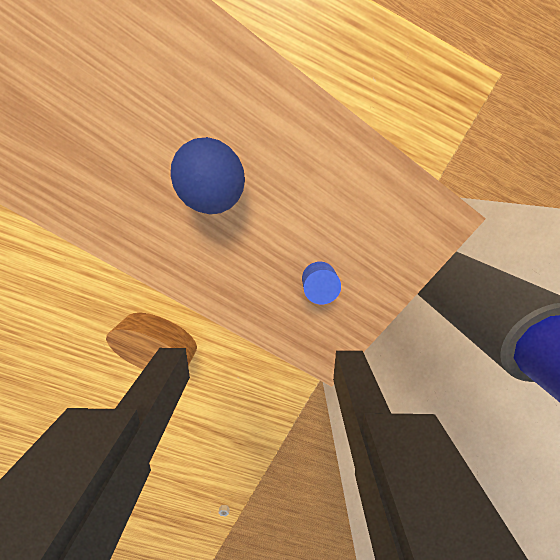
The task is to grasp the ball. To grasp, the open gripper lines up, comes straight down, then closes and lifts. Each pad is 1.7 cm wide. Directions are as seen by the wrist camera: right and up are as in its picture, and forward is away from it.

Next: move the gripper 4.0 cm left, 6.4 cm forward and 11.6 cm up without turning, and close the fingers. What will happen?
It's held firmly, and lifts cleanly.
